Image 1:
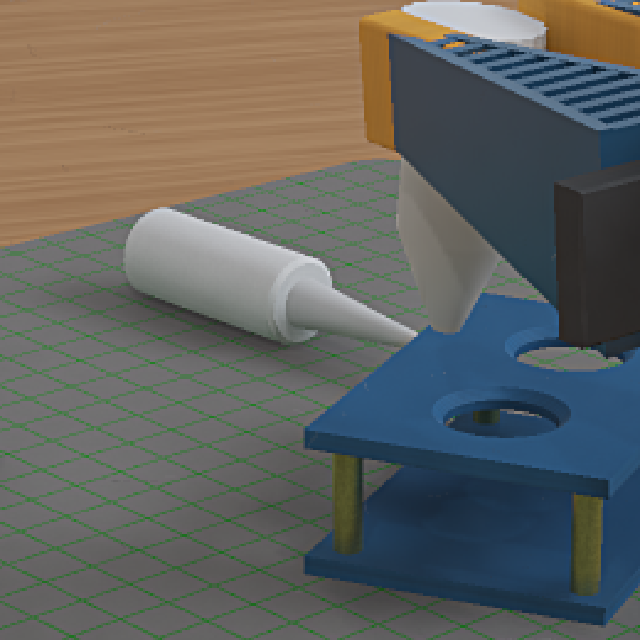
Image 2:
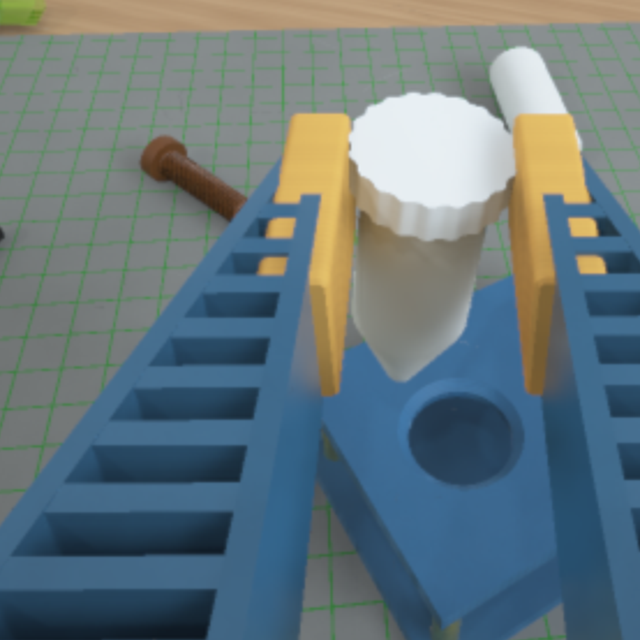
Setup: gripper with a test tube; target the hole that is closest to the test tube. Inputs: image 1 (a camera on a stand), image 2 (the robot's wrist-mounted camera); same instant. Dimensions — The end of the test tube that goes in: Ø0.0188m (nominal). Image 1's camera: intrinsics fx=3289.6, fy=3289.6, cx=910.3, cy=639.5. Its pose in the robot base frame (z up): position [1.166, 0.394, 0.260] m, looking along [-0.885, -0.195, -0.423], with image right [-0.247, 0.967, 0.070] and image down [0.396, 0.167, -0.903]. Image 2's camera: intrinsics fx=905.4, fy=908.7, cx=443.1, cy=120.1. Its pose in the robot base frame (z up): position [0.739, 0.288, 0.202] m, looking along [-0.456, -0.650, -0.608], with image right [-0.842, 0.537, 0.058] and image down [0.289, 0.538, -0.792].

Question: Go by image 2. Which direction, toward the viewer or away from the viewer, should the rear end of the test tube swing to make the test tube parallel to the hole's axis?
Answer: Away
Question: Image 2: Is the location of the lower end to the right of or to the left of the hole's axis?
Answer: Left
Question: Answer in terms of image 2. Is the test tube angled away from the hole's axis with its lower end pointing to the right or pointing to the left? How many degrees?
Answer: 4° left
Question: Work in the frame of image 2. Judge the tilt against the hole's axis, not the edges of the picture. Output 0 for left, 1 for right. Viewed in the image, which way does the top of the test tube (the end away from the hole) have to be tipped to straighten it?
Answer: 0
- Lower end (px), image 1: (445, 328)
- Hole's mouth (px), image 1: (501, 411)
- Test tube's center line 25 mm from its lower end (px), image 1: (458, 182)
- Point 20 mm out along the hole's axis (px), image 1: (503, 299)
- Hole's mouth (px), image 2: (461, 430)
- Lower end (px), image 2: (400, 370)
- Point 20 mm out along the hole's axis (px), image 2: (469, 362)
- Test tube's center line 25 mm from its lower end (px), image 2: (414, 274)
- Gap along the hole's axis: 17.2 mm
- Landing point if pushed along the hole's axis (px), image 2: (397, 428)
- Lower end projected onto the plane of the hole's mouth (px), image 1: (444, 425)
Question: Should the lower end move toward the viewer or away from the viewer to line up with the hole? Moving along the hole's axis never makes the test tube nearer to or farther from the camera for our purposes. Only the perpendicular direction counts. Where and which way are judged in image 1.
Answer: Away
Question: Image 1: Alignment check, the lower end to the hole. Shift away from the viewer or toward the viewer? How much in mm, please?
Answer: 7.0 mm away
